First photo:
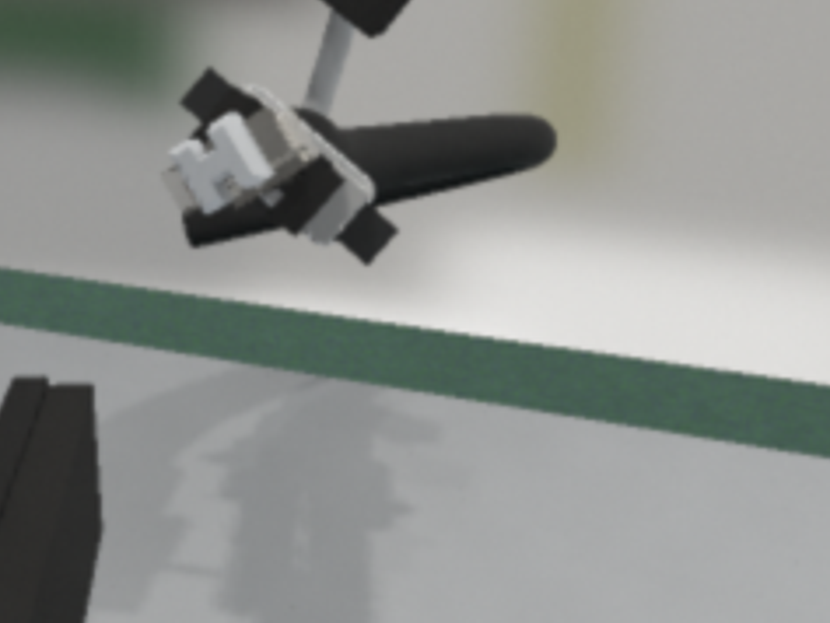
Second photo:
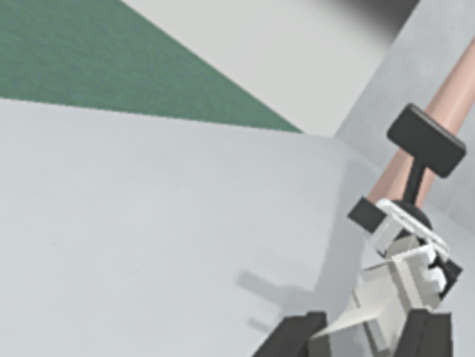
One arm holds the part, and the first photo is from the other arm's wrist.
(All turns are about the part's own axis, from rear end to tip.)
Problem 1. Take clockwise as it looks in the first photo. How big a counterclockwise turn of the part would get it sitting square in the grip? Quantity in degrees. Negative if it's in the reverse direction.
18
